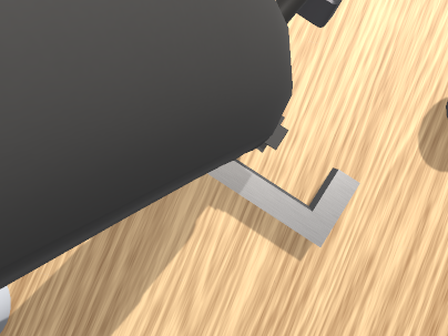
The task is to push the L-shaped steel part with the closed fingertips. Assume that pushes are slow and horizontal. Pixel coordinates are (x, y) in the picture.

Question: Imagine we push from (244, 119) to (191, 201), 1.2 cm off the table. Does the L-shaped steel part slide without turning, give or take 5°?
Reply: No.

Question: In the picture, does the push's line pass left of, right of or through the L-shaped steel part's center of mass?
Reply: Left of it

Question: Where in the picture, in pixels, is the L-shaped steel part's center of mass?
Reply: (284, 195)

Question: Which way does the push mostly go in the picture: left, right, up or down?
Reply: down
